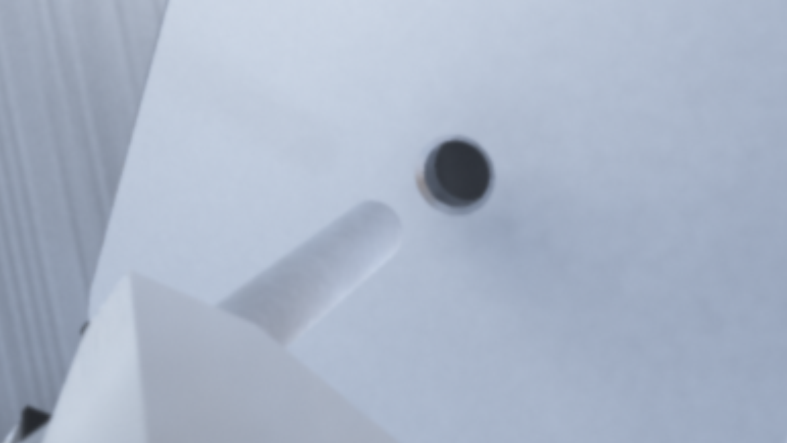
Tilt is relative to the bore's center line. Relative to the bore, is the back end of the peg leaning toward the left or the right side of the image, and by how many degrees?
Toward the right side, 4 degrees

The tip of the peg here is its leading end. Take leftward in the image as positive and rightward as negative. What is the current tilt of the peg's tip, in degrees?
4°

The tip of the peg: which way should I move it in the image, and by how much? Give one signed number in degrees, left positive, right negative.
-4°

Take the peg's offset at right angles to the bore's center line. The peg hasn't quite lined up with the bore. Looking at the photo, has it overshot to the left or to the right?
It has overshot to the left.

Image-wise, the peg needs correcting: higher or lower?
Higher

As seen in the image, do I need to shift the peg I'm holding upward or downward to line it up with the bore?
upward

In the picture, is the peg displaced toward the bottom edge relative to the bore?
Yes
